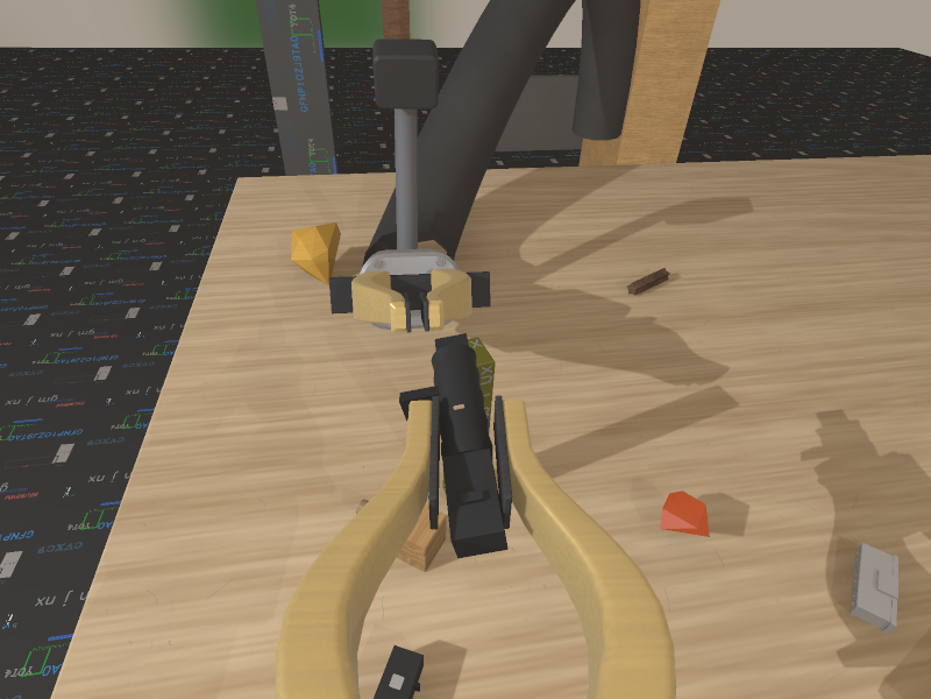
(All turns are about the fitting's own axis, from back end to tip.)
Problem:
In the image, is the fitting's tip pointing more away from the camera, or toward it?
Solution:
Away
